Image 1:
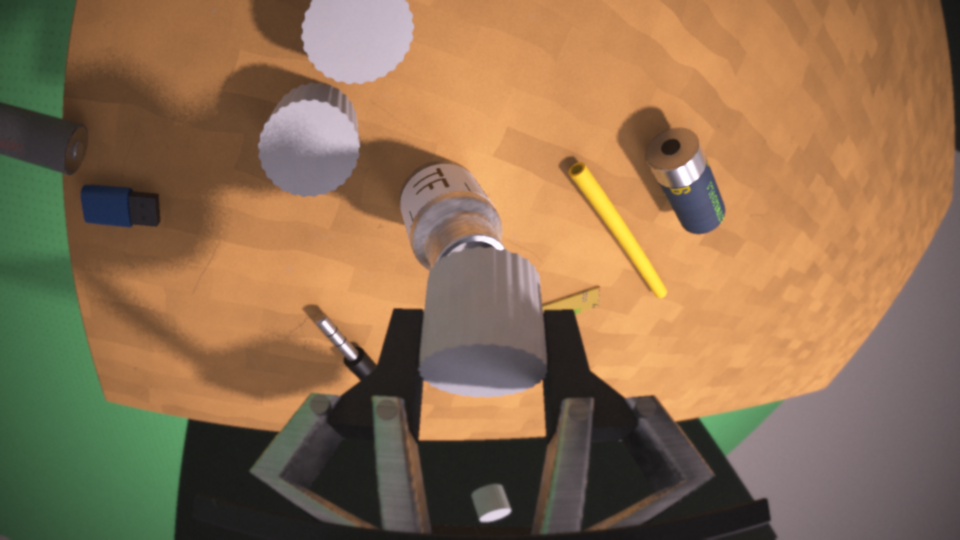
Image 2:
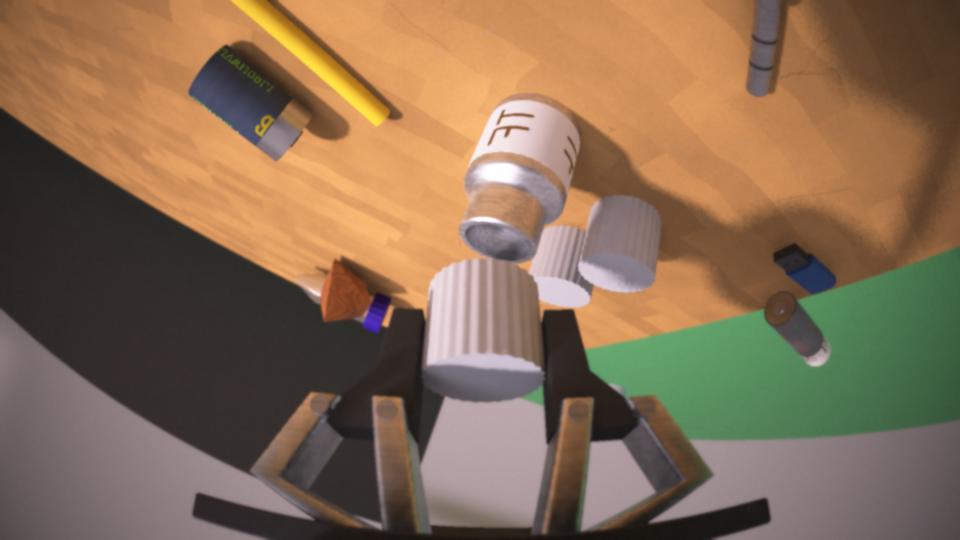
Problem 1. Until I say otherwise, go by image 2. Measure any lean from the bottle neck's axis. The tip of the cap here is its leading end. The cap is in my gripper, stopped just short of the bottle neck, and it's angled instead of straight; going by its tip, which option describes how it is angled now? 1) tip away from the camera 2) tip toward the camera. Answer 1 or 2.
1
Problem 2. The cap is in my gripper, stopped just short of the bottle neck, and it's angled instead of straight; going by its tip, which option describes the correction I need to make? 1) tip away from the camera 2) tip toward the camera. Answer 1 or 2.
2
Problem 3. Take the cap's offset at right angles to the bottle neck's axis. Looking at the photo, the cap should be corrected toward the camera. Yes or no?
Yes
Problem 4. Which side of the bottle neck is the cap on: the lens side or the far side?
the far side
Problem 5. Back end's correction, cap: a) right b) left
b
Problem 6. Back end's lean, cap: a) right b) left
a
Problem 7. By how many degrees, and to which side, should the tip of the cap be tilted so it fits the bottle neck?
15° to the right
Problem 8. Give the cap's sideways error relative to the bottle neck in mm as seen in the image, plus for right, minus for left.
+1.1 mm
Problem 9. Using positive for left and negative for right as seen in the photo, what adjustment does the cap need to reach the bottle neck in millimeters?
+1.1 mm
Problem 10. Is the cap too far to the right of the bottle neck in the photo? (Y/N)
Y
